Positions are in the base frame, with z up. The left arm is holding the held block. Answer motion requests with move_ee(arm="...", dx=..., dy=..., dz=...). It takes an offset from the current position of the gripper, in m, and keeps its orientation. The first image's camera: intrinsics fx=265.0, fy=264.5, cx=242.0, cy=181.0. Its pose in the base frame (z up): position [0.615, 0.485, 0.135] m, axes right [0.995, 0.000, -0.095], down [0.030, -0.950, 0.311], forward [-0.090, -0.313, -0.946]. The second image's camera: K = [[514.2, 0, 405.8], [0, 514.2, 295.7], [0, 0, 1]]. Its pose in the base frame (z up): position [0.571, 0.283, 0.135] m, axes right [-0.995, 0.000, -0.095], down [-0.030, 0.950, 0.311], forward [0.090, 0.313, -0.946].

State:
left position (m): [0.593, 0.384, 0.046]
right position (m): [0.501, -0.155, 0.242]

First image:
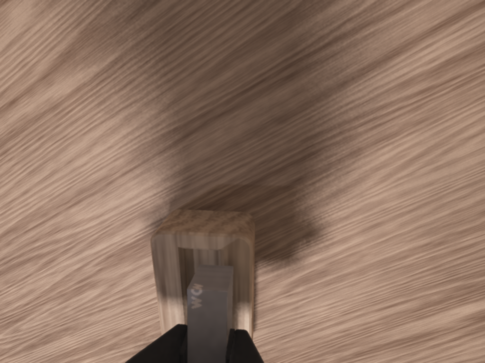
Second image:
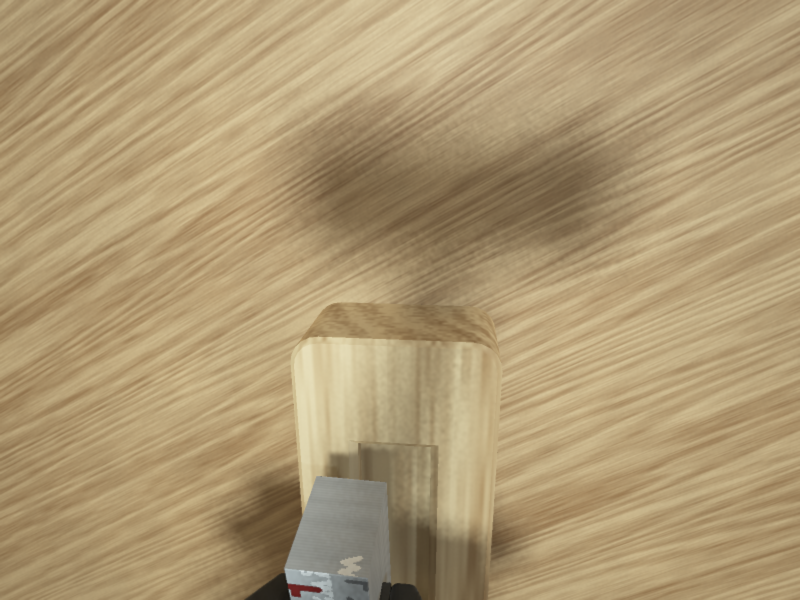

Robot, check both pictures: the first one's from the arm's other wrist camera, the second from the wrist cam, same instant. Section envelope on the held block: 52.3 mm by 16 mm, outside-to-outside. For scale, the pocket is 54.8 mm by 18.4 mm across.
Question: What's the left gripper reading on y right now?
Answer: 0.384

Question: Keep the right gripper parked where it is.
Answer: move_ee(arm="right", dx=0.000, dy=0.000, dz=0.000)

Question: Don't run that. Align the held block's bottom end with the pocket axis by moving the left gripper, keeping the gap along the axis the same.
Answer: move_ee(arm="left", dx=-0.008, dy=0.003, dz=0.000)
